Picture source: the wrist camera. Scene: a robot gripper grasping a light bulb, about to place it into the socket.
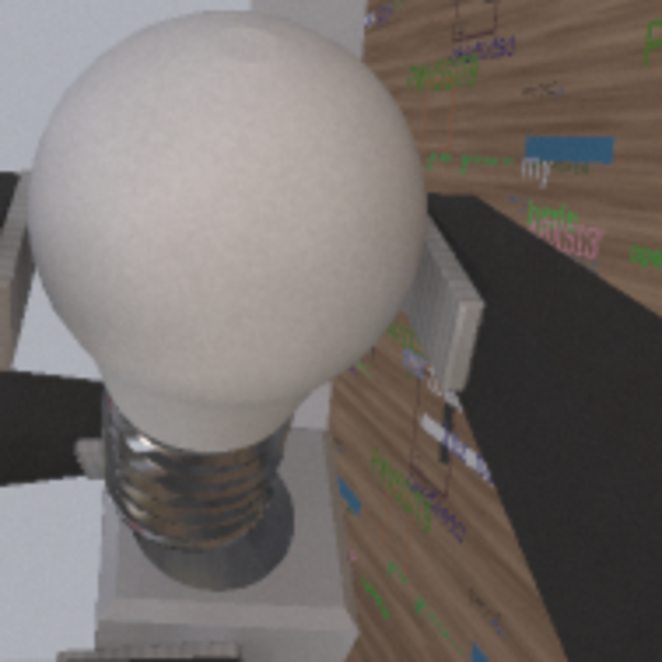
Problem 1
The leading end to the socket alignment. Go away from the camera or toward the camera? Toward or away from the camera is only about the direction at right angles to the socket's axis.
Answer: Away

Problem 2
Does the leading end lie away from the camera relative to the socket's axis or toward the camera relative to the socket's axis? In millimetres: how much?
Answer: Toward, 2.1 mm
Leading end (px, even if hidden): (187, 475)
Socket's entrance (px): (211, 509)
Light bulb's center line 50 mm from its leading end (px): (221, 234)
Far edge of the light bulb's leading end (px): (202, 411)
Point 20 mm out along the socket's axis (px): (228, 438)
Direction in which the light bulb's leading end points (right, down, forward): [-0.06, 0.73, 0.68]
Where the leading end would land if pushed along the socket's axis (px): (180, 514)
